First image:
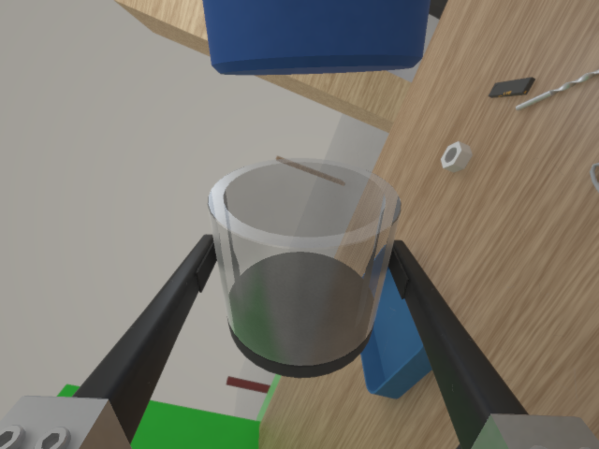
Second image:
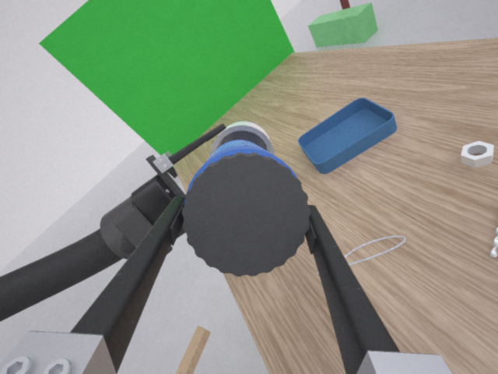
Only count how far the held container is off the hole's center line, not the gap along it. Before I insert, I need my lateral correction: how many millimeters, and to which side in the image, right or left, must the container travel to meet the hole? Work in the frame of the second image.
1.4 mm, right
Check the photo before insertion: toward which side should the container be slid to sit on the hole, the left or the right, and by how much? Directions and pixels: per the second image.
The right, 1.4 mm
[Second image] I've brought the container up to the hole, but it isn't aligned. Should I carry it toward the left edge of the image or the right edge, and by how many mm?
The right edge, 1.4 mm
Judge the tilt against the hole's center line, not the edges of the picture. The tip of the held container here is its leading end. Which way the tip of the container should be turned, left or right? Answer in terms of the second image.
It should be turned to the right.
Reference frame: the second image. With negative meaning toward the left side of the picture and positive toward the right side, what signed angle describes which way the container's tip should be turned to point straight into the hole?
+4°
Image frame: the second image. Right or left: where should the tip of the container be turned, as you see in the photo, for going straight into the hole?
right
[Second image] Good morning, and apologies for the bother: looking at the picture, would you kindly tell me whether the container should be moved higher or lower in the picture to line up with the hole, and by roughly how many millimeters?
Higher, by 3.4 mm
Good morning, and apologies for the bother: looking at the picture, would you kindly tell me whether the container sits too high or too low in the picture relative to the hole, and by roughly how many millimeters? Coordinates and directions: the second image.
Too low, by 3.4 mm
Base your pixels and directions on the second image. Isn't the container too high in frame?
No
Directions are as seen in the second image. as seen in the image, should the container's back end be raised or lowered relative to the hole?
it should be lowered.
